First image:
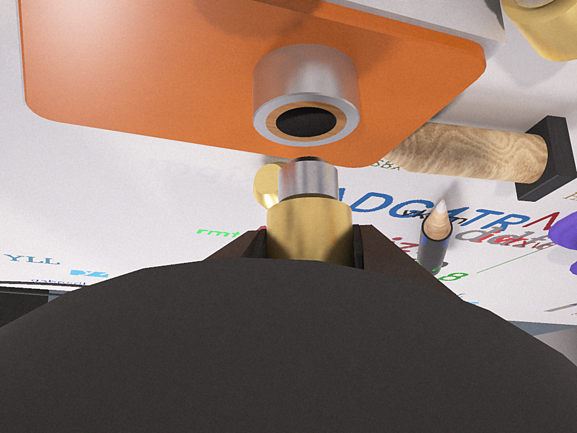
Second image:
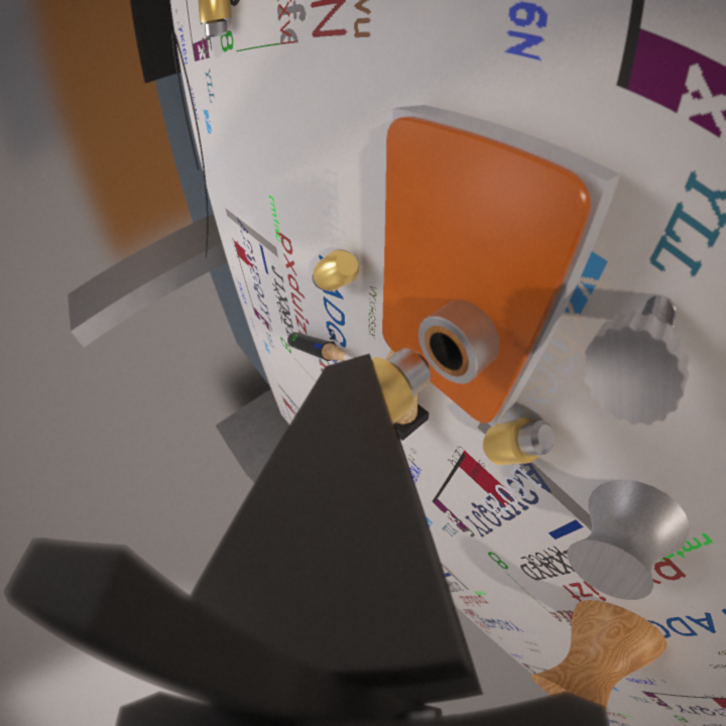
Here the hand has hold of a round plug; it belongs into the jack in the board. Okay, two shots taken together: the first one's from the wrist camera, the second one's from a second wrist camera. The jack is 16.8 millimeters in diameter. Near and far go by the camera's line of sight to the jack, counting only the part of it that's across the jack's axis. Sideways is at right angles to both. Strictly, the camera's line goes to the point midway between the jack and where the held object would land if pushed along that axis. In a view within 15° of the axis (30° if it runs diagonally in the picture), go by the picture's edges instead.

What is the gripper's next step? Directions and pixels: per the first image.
Move the round plug 3.9 mm toward the camera. Then push it straight in.
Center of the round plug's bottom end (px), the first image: (307, 165)
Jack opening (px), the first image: (306, 122)
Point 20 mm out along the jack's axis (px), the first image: (308, 189)
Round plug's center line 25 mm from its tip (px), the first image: (310, 253)
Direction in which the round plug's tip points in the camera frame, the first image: [-0.02, -0.94, 0.35]
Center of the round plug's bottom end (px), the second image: (418, 364)
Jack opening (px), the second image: (445, 351)
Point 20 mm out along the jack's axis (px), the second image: (408, 380)
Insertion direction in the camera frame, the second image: [0.76, -0.51, 0.39]
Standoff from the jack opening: 11.1 mm
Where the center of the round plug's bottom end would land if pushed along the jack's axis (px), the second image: (438, 349)
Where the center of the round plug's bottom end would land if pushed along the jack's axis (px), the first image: (306, 129)
